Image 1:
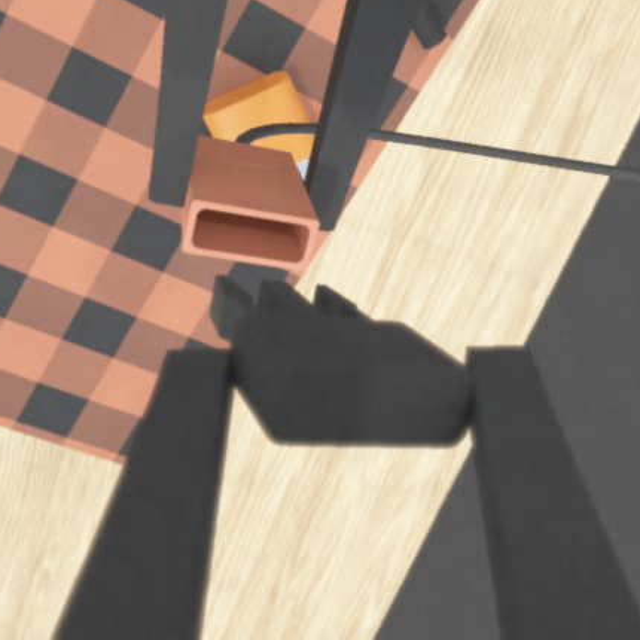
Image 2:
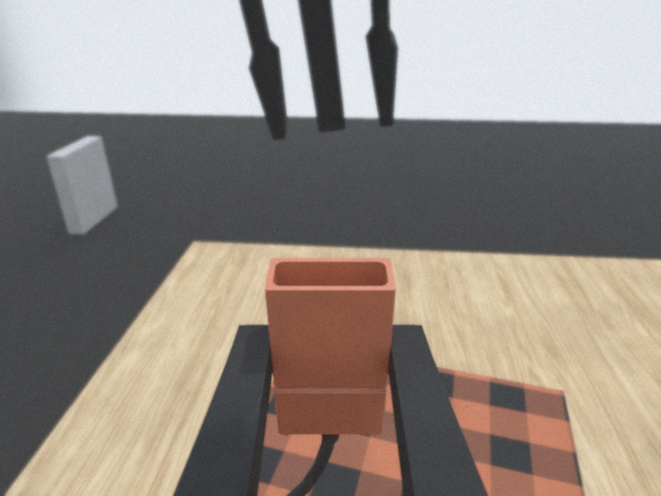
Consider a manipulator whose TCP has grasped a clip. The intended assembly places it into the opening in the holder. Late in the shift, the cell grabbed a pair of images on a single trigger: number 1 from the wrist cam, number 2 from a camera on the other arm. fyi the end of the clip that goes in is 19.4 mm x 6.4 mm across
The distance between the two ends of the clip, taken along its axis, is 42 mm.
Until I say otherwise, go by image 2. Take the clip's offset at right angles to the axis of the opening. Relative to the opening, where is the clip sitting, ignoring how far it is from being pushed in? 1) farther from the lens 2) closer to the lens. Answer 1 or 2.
2
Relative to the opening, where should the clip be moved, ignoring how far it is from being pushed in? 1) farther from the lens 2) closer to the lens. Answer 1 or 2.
1
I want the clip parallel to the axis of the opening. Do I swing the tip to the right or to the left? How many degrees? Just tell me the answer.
7° left
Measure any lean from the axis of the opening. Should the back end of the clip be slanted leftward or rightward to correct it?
It should be slanted rightward.
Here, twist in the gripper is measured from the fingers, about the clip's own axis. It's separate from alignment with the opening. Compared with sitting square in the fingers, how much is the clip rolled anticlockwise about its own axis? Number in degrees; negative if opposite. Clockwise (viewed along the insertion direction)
-11
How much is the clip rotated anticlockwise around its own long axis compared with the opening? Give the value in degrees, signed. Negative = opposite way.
1
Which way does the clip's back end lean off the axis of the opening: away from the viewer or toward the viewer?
Toward
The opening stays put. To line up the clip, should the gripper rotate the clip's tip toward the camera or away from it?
Rotate the tip 14° toward the camera.
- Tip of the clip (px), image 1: [269, 300]
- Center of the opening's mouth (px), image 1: [251, 236]
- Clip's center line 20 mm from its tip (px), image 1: [311, 341]
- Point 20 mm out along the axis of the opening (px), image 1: [261, 287]
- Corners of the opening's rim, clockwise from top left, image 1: [198, 207], [312, 226], [302, 264], [189, 247]
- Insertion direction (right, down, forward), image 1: [-0.19, -0.36, 0.91]
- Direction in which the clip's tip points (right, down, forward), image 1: [-0.36, -0.15, 0.92]
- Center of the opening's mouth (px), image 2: [330, 273]
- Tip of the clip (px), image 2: [332, 121]
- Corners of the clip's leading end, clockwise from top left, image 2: [274, 117], [388, 102], [393, 125], [272, 140]
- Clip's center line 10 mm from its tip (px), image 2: [322, 54]
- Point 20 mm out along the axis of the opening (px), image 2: [330, 172]
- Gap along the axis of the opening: 29 mm
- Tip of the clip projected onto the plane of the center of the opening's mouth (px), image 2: [331, 281]
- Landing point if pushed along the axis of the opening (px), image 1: [253, 223]
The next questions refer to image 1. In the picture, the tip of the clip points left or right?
left
